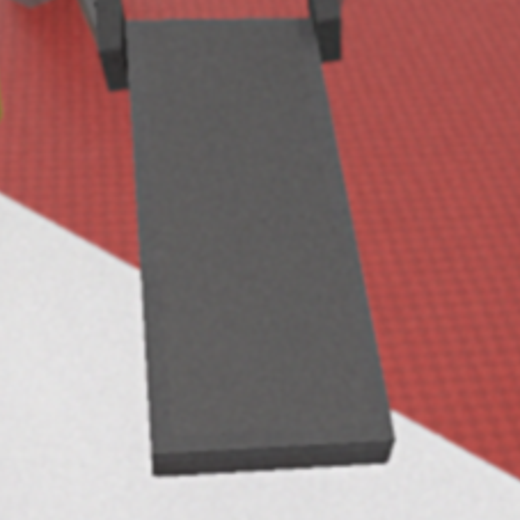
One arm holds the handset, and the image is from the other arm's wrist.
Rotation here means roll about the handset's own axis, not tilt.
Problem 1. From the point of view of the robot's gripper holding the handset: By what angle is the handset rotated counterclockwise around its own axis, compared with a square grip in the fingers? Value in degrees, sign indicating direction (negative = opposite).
+8
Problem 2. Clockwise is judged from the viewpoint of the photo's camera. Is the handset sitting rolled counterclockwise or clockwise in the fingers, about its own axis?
clockwise
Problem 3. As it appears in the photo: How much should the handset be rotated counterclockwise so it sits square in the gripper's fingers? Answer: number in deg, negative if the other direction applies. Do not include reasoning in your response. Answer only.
+8
